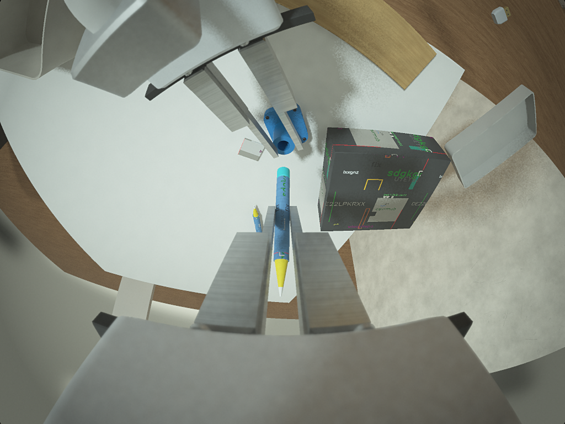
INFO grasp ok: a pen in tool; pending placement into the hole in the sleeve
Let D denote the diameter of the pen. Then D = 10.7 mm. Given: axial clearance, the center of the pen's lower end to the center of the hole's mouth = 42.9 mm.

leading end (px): [283, 170]
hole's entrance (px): [283, 145]
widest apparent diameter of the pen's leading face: 10 px
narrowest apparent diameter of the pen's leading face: 7 px
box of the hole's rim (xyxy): [277, 140, 289, 150]
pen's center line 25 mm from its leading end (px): [282, 194]
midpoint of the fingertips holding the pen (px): [282, 211]
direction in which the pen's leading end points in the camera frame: [0.02, -0.87, 0.49]
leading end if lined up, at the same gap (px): [283, 173]
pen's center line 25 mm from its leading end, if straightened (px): [283, 191]
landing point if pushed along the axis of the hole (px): [283, 142]

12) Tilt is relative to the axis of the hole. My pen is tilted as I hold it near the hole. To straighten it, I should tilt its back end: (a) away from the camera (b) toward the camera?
b

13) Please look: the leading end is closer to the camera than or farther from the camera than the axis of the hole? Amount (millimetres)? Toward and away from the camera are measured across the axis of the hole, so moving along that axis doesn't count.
4.2 mm closer

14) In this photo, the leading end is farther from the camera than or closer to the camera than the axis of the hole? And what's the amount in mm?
4.2 mm closer

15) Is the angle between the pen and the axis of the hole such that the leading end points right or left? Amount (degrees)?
1° right

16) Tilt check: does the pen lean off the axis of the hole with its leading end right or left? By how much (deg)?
1° right
